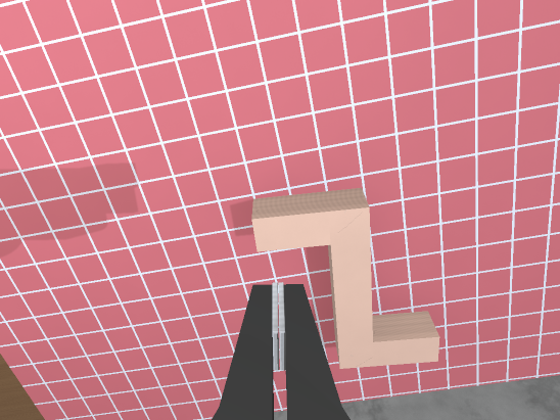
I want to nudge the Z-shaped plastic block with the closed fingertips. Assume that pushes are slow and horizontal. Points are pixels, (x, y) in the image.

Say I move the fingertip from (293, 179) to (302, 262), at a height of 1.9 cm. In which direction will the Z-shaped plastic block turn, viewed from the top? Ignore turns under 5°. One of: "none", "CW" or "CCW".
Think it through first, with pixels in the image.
In the image, it goes mostly down.
The center of mass is at (350, 284). Projected to the push's height, it's at (351, 289).
The push's line passes left of the center of mass.
Pushing down, left of the center of mass, turns it counterclockwise.
Answer: CCW
